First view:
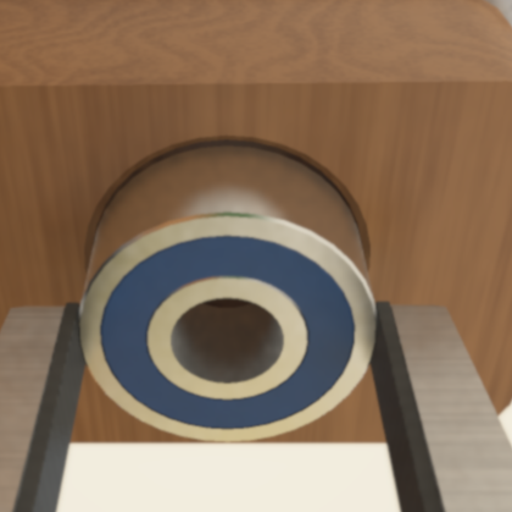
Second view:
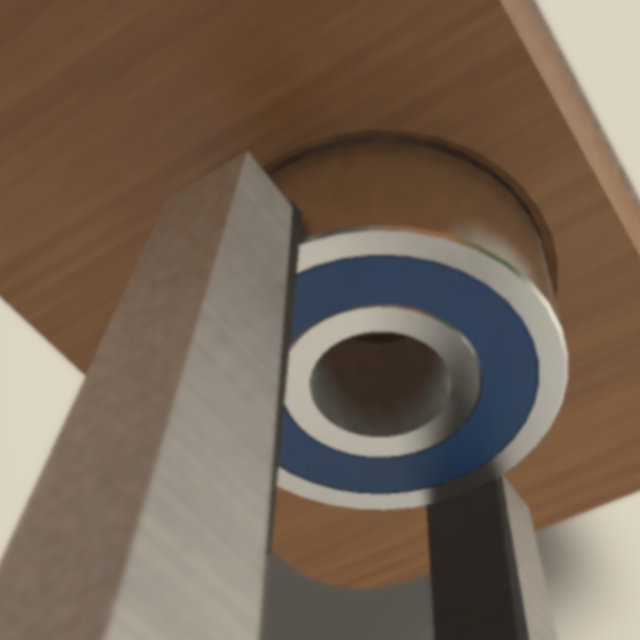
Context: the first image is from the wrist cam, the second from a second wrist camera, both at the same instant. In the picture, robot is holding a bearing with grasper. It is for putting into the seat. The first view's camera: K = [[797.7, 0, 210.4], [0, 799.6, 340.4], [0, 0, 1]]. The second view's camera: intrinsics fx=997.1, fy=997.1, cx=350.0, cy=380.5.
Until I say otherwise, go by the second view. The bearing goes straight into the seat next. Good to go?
Yes. It's lined up and straight, so push it straight in.
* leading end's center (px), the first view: (227, 268)
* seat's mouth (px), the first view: (226, 267)
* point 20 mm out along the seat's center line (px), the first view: (227, 380)
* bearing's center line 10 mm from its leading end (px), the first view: (227, 320)
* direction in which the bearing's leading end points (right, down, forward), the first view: [0.01, -0.66, 0.76]
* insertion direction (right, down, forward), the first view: [0.01, -0.65, 0.76]
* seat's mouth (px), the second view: (379, 292)
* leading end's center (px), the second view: (378, 294)
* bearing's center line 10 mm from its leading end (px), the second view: (379, 359)
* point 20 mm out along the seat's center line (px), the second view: (381, 434)
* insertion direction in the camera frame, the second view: [0.01, -0.66, 0.76]
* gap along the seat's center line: 0.2 mm
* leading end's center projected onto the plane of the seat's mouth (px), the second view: (378, 293)
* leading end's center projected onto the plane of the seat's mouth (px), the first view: (227, 267)
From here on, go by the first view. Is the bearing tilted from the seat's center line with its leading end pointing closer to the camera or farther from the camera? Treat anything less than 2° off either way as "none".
none
